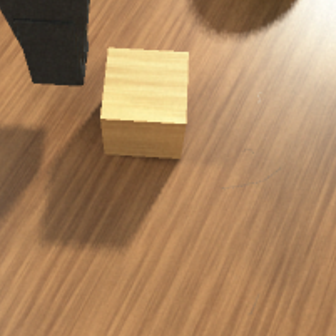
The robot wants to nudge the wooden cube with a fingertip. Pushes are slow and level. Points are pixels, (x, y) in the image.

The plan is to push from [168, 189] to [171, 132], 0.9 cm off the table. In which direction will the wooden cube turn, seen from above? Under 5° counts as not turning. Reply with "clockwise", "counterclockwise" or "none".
counterclockwise
